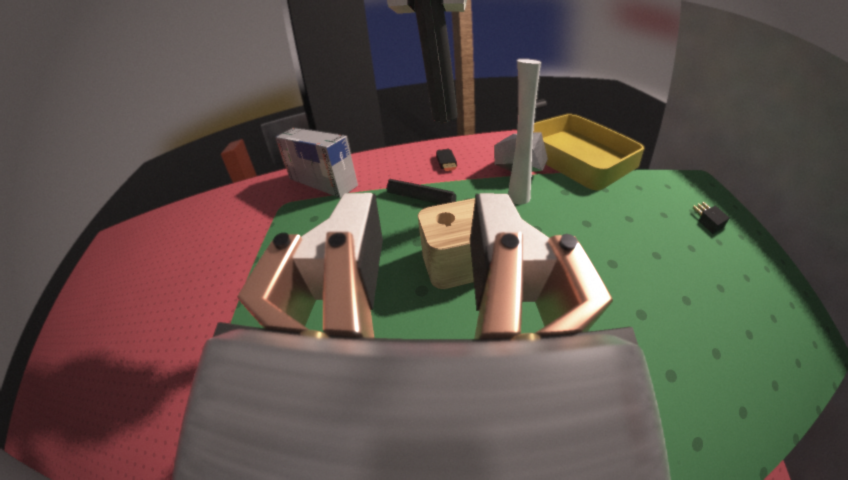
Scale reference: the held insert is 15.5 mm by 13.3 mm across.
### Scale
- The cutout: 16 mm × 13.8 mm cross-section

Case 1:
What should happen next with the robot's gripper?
Swing the held insert's top 3.8 degrees to the right, pivoting on its bottom. Twist it 20.2 degrees anticlockwise, as seen from its top. Move the held insert 3 mm to the left and 12 mm away from the viewer. Then guide it straight in.
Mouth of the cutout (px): (445, 218)
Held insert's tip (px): (445, 117)
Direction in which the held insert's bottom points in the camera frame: [0.14, 0.75, 0.65]
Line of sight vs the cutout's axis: 51.8 degrees
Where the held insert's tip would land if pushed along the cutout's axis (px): (450, 229)
